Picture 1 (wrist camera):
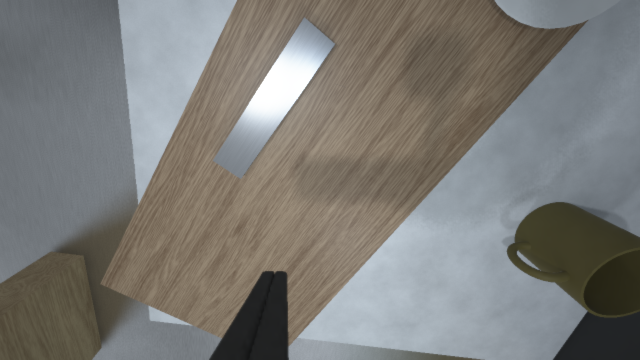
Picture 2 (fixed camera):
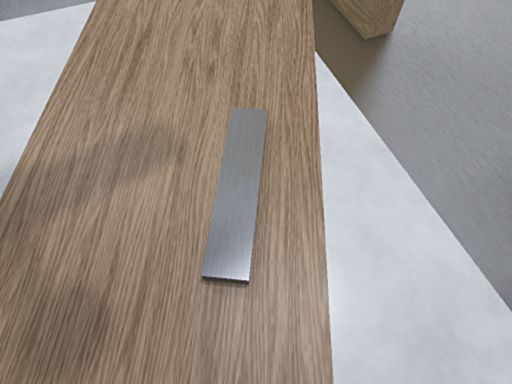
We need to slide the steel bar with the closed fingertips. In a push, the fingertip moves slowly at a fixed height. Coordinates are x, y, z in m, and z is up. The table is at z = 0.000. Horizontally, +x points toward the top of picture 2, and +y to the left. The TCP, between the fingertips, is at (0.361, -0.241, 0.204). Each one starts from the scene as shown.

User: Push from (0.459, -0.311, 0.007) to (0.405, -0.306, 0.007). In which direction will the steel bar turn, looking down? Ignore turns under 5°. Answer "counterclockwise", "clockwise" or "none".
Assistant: none

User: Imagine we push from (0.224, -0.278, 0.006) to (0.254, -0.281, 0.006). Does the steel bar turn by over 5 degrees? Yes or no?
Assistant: No
